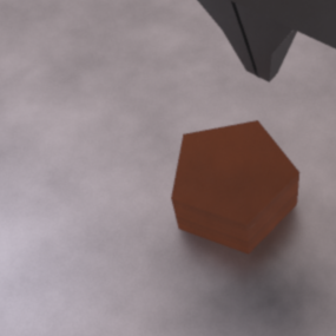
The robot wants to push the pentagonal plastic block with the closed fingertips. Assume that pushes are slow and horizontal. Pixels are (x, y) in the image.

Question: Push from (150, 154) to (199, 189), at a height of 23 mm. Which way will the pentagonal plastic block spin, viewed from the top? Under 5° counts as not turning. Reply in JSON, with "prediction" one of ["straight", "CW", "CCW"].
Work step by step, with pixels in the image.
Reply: In the image, it goes mostly right.
The center of mass is at (233, 185). Projected to the push's height, it's at (232, 176).
The push's line passes below the center of mass.
Pushing right, below the center of mass, turns it counterclockwise.
Answer: {"prediction": "CCW"}
